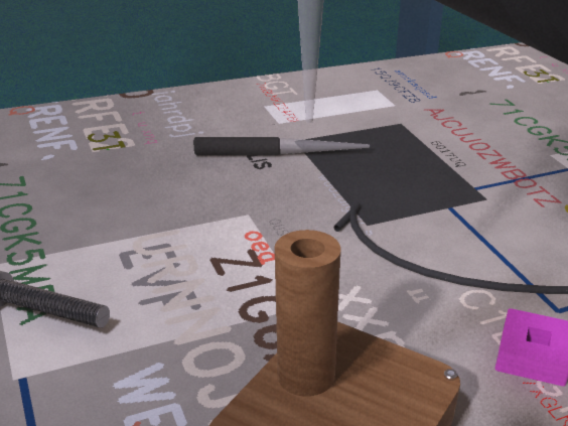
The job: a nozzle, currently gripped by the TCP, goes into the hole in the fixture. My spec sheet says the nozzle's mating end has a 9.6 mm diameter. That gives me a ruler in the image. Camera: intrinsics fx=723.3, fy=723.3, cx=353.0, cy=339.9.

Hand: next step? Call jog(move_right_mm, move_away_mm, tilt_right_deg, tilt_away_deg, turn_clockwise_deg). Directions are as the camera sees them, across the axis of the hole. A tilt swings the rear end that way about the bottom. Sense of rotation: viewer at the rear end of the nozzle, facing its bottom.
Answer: jog(-0.1, -0.4, 0, 0, 0)
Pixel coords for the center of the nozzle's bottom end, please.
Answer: [309, 121]
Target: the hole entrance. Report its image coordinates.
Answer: [307, 248]
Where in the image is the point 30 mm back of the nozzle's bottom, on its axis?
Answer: [310, 8]
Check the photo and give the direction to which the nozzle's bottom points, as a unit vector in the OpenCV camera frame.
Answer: [-0.05, 0.75, 0.66]
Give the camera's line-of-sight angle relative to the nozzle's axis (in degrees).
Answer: 65°
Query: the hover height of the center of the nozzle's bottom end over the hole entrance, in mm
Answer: 42.1 mm
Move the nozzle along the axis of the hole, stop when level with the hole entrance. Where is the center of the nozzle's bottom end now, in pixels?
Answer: [308, 247]
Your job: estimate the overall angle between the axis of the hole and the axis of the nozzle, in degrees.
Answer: 0°
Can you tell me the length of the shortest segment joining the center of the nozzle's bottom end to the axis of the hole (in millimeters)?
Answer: 0.5 mm
